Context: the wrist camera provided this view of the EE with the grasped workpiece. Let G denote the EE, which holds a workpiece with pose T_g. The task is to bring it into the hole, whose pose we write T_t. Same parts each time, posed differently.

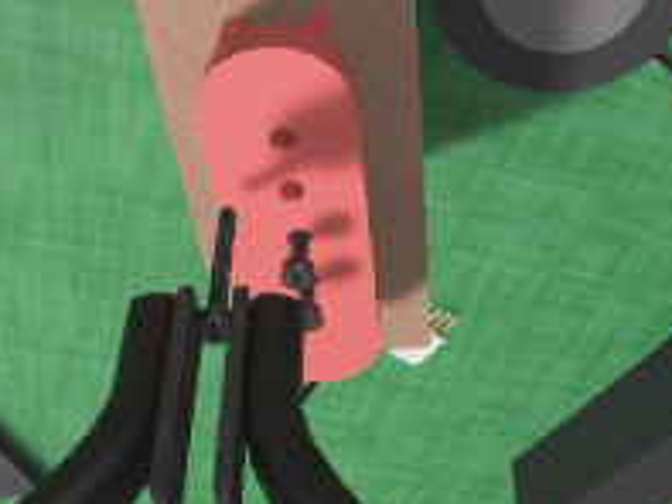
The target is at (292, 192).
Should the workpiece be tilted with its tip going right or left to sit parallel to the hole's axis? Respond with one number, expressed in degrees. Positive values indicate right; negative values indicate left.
2

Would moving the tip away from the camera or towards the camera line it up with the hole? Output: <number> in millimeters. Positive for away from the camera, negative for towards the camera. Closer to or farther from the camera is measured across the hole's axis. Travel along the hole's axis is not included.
-2.2
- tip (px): (228, 213)
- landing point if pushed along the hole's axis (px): (231, 194)
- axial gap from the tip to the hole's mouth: 4.6 mm

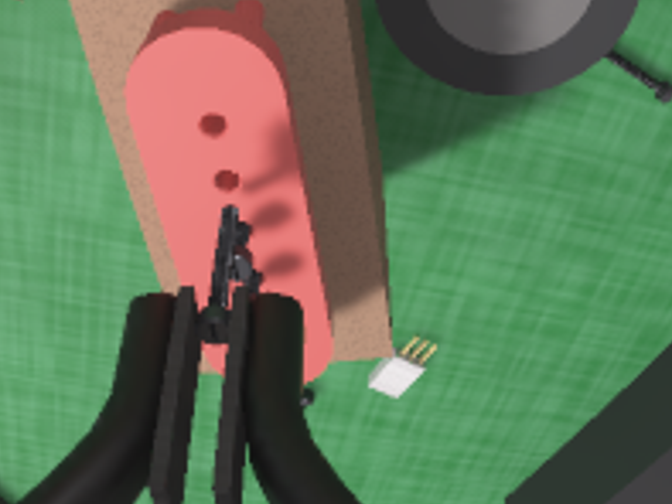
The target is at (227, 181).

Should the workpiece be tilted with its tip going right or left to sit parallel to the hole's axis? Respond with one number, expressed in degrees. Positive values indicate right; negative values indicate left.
1

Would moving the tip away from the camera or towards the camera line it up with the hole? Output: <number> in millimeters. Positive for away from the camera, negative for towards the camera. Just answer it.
-2.8
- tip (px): (230, 210)
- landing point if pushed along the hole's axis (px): (232, 196)
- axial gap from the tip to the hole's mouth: 4.0 mm
